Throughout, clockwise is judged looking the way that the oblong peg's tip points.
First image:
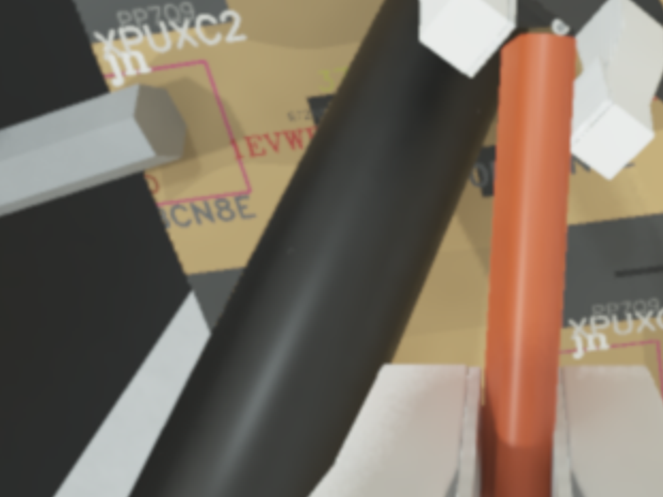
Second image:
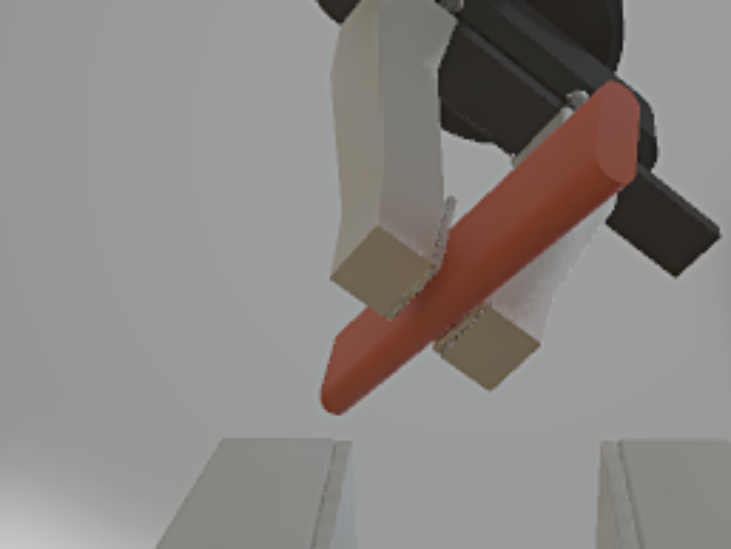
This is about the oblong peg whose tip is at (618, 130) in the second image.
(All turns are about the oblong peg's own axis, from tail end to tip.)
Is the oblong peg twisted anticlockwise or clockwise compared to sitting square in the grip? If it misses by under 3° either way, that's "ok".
clockwise
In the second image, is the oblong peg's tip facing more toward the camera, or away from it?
toward
